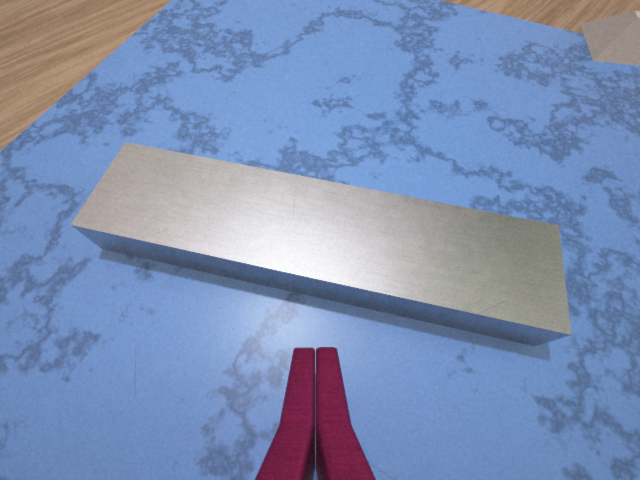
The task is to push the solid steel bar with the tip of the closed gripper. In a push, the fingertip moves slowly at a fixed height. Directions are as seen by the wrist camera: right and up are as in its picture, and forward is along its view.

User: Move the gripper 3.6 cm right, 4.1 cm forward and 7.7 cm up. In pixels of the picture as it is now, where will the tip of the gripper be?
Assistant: (395, 167)

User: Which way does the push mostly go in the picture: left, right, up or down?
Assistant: up

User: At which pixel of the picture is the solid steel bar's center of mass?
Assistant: (317, 237)

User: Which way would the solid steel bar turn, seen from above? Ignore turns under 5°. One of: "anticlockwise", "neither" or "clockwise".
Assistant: anticlockwise

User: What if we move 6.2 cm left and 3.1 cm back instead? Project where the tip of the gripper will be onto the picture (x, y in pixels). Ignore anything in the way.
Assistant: (58, 419)

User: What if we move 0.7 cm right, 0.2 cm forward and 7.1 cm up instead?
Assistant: (335, 161)

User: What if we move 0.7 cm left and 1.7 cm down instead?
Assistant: (294, 419)

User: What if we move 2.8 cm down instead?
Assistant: (315, 453)
